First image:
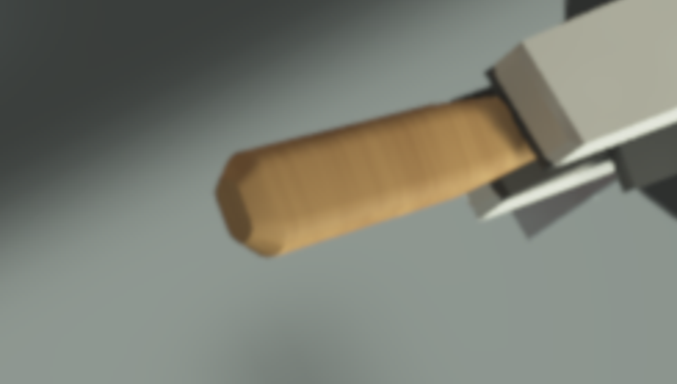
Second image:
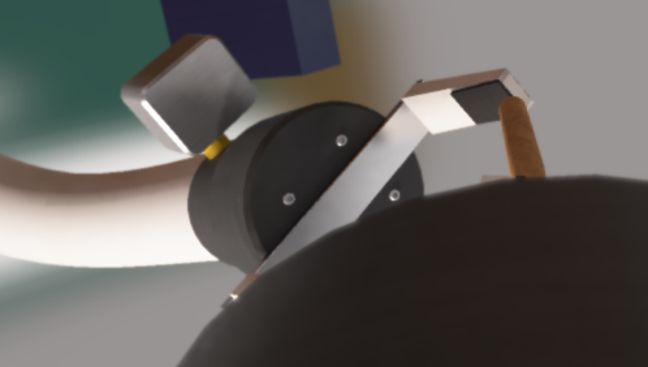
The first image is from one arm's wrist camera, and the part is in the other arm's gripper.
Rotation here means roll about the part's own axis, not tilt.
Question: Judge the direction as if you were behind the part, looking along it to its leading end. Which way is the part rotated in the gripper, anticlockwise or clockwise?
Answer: Anticlockwise
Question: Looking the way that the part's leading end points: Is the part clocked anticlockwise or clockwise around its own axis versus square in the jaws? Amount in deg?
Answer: Anticlockwise, 11°
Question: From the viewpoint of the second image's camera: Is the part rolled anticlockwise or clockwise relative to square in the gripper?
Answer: Anticlockwise
